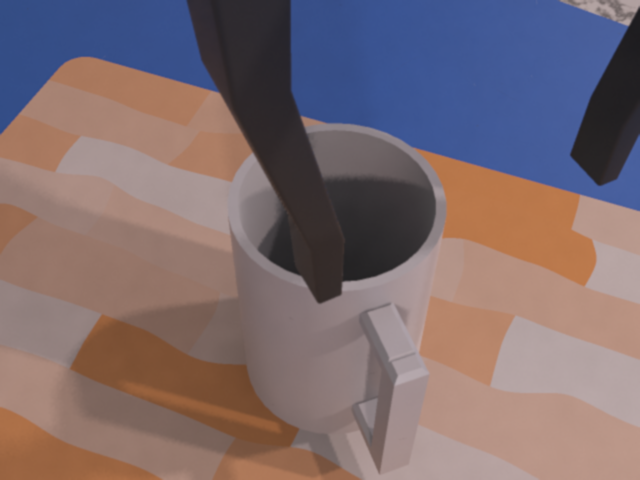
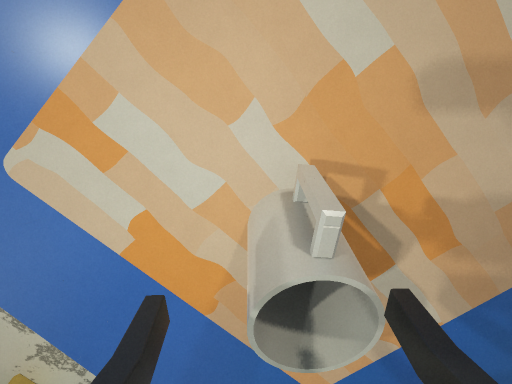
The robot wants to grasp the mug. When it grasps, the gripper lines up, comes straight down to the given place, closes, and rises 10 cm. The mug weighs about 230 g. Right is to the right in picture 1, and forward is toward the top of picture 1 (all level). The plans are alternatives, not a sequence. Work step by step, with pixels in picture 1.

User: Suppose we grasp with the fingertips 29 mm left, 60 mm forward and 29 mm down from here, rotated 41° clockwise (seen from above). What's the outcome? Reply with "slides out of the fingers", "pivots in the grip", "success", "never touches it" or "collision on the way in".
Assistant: Open fingertips: (243, 123) and (479, 167)
Their height above the table: 94 mm
Way in: clear.
The fingers overlap it by 10 mm from their tips.
They meet a corner or a slope.
That's too steep for friction to hold.
Answer: slides out of the fingers

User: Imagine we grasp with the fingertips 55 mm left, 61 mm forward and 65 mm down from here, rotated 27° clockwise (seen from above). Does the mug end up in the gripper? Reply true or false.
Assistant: Open fingertips: (180, 202) and (403, 203)
Their height above the table: 59 mm
Way in: clear.
The fingers overlap it by 46 mm from their tips.
They only catch its edge, so the first finger pushes it aside.
Answer: false

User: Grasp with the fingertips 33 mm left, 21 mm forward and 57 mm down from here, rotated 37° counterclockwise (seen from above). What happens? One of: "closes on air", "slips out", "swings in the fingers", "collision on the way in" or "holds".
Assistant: Open fingertips: (289, 369) and (394, 190)
Their height above the table: 66 mm
Way in: clear.
The fingers overlap it by 38 mm from their tips.
Width at the pads: 73 mm
Once gripped, the pads press on it head-on.
Weight: about 230 g
Center of mass: (339, 309), 5 mm horizontally from the middle of where it's gripped
The pads can hold that.
Answer: holds
